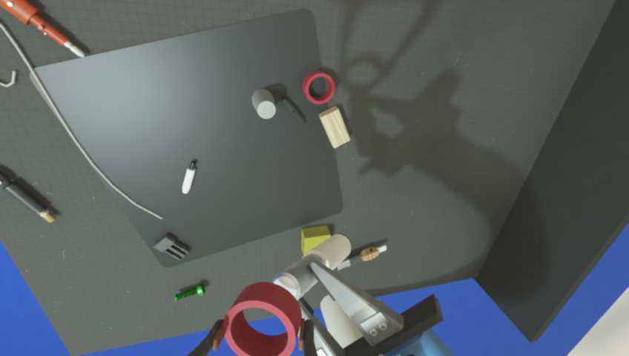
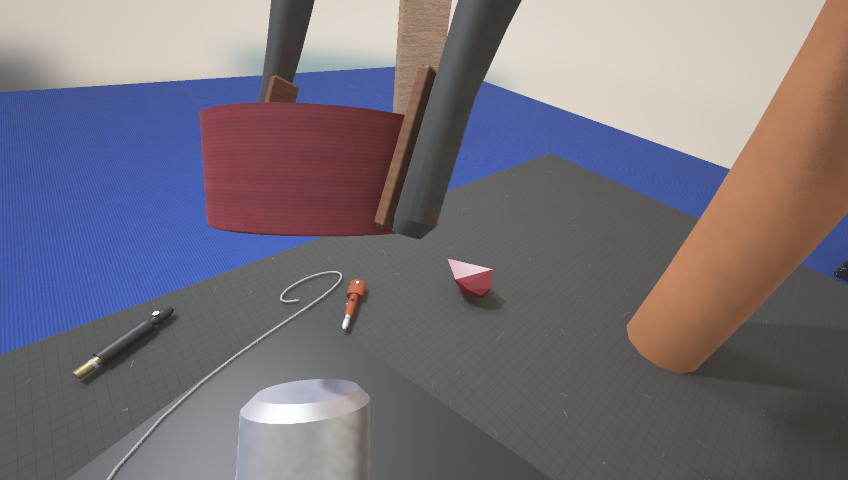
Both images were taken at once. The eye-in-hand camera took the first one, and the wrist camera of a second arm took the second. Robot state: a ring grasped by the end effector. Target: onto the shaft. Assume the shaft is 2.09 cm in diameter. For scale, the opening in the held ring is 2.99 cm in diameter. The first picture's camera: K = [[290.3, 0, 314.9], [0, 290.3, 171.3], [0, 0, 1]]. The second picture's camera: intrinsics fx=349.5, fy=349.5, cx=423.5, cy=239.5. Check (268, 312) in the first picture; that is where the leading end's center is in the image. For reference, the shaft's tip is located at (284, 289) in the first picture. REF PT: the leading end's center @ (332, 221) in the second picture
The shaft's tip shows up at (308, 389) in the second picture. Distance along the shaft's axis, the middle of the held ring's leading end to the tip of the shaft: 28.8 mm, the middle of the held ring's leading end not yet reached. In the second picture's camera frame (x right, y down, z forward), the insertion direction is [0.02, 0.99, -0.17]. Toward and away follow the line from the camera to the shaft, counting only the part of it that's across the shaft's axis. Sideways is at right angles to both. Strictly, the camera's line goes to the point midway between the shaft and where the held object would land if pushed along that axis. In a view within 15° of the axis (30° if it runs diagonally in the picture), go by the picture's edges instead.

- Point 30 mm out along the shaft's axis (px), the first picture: (258, 310)
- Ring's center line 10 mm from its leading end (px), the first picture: (262, 325)
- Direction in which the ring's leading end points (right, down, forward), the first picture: [0.15, -0.22, 0.96]
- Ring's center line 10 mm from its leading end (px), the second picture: (331, 163)
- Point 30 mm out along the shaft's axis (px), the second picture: (314, 220)
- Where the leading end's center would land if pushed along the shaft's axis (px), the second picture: (328, 395)
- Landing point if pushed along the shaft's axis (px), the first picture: (292, 291)
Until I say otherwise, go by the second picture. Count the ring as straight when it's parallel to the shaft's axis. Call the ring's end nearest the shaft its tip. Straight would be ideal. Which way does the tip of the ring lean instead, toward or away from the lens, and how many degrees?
Away from the lens, 18°
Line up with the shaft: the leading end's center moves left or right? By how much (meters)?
0.0031 m left
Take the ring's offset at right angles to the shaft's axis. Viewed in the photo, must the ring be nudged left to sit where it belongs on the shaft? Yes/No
Yes
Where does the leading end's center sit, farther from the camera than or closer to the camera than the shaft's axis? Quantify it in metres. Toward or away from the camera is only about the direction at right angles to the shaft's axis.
0.0049 m closer
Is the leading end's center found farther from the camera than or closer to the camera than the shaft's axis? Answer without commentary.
Closer
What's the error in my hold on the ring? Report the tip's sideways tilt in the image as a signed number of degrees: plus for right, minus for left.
3°
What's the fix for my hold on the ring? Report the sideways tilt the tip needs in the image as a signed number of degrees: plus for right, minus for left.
-3°
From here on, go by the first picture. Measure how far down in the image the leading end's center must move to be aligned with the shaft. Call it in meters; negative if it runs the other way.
-0.0040
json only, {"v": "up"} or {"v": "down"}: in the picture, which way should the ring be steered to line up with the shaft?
{"v": "up"}
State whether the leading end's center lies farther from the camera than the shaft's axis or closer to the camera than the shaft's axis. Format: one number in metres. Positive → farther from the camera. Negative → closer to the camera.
-0.0042
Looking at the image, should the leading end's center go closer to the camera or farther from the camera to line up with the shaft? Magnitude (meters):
0.0042 m farther
